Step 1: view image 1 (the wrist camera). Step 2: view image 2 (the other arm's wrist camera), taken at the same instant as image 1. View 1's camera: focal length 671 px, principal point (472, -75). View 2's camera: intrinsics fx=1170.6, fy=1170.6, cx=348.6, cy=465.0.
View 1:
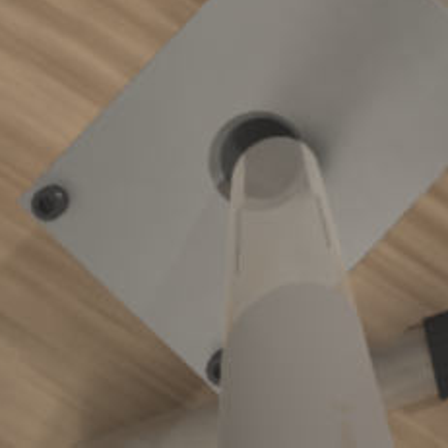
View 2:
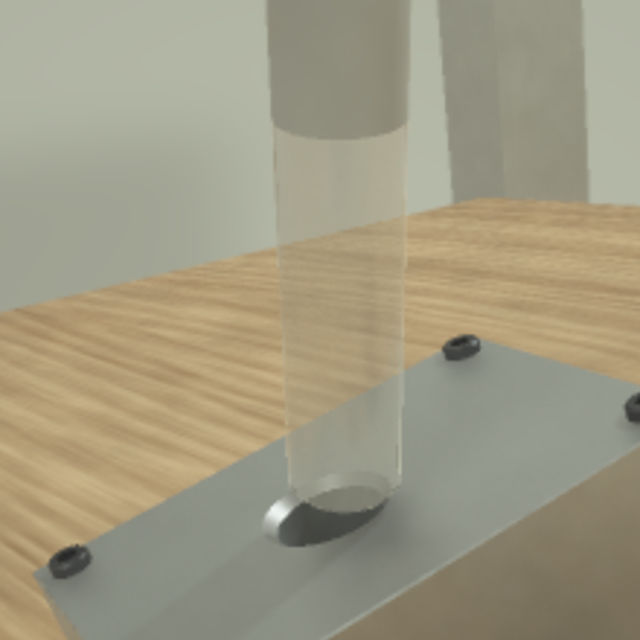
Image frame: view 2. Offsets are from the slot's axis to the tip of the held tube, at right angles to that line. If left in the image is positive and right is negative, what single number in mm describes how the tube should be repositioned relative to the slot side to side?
+4 mm
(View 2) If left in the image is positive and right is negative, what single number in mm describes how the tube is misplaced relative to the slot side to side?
-4 mm
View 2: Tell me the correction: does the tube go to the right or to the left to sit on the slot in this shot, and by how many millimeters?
To the left, 4 millimeters
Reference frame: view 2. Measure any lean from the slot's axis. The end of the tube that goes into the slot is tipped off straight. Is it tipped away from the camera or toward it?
away
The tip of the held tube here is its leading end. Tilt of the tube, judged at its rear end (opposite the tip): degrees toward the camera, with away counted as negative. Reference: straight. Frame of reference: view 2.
11°
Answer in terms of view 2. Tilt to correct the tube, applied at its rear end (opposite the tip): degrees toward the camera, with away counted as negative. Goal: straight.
-11°
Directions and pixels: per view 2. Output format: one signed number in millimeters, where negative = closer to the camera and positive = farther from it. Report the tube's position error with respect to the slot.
-3
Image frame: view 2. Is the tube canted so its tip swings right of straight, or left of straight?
Left
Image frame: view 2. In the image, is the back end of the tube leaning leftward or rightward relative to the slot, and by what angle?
Rightward, 16°
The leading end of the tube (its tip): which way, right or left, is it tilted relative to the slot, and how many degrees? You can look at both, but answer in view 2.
Left, 16°
